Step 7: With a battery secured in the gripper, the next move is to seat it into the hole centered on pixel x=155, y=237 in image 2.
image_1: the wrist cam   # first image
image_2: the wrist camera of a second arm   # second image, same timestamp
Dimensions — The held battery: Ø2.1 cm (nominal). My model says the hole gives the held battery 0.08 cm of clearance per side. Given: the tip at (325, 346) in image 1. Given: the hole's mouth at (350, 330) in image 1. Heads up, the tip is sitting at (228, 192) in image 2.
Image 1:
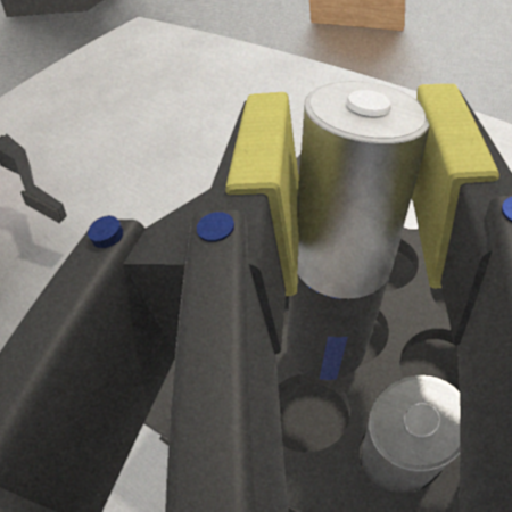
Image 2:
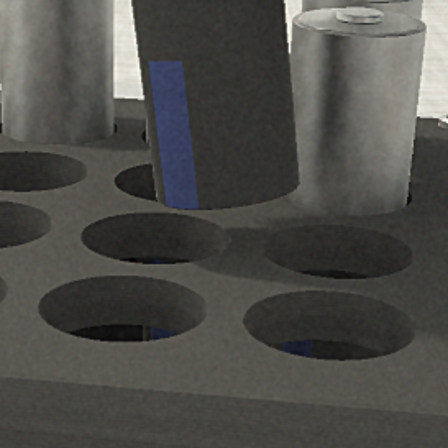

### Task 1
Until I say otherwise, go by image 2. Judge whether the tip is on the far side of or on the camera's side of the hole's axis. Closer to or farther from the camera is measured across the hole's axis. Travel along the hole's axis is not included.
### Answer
Camera's side
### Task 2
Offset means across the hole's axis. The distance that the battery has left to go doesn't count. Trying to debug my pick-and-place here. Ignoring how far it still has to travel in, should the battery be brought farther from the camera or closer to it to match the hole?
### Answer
Farther
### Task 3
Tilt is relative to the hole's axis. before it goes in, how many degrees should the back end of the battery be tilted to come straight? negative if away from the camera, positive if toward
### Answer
+5°
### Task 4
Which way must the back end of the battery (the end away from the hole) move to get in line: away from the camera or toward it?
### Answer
Toward it
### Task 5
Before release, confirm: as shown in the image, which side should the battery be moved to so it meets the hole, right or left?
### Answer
Left
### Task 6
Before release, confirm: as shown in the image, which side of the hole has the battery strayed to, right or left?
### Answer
Right
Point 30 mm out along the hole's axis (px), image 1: (351, 272)
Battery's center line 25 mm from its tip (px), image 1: (337, 287)
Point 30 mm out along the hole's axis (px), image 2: (159, 32)
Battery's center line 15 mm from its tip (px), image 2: (217, 87)
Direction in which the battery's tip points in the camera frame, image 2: [0.12, 0.90, 0.42]
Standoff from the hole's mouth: 8.4 mm
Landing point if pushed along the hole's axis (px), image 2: (225, 247)
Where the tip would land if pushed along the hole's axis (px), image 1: (326, 359)
